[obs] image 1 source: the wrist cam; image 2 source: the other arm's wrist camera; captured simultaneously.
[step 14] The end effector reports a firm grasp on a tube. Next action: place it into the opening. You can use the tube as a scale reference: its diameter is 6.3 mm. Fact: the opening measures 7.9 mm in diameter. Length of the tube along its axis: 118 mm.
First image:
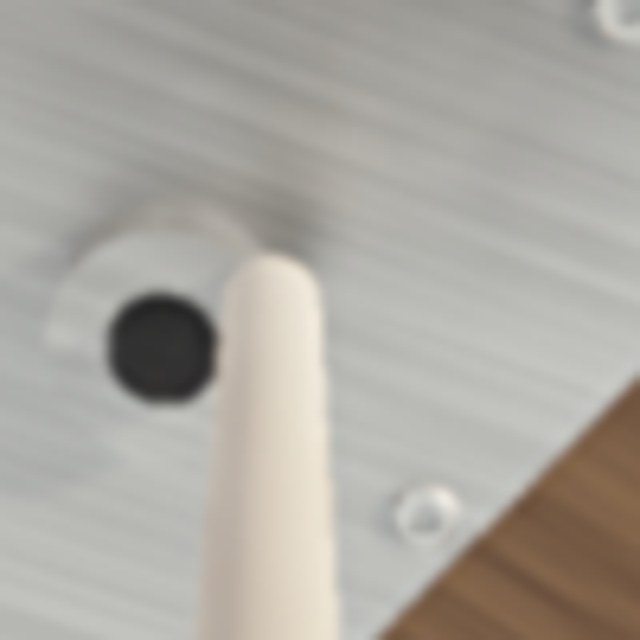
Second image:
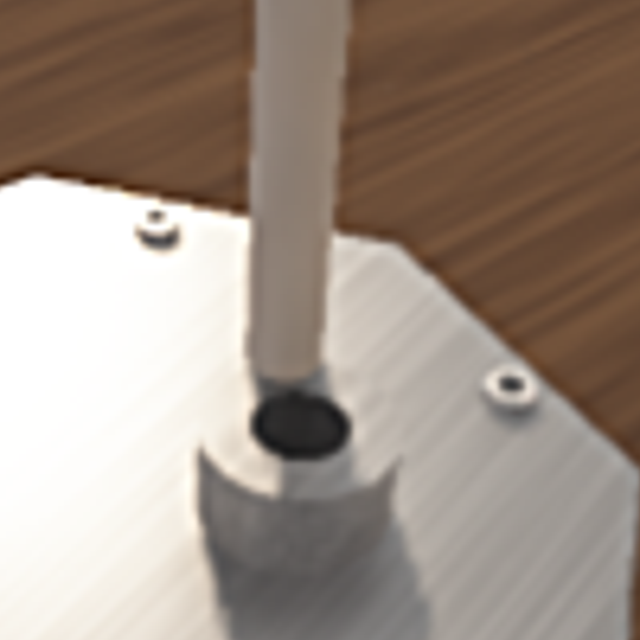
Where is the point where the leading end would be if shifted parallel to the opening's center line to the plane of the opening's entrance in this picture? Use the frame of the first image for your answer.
(270, 303)
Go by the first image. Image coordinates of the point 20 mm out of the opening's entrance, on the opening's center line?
(135, 450)
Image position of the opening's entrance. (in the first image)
(163, 350)
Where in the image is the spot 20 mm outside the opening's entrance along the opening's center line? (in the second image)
(319, 212)
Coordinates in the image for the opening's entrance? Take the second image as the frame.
(300, 426)
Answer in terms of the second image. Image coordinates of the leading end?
(283, 355)
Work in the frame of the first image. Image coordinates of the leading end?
(270, 304)
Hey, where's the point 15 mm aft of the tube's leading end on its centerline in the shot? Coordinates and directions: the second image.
(292, 194)
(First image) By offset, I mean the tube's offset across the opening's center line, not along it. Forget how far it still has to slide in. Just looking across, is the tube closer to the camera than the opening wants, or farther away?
closer
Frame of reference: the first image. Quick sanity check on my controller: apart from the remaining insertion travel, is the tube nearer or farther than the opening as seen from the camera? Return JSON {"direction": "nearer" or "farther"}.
{"direction": "nearer"}
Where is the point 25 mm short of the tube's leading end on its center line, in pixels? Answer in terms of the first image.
(269, 417)
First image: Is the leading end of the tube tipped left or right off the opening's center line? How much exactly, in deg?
2° left
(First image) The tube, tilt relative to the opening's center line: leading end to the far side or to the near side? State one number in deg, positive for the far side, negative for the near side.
2
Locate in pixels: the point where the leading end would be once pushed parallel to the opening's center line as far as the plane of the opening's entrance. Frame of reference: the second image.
(283, 358)
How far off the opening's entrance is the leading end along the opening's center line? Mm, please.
0.3 mm
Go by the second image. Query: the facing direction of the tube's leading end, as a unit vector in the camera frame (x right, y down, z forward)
[-0.06, 0.73, 0.68]
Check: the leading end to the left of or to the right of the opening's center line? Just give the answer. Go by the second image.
Left
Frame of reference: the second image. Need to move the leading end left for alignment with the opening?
No
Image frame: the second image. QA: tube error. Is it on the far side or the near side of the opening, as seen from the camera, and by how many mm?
Far side, 7.7 mm
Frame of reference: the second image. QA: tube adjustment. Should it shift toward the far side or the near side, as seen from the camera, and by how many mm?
Near side, 7.7 mm
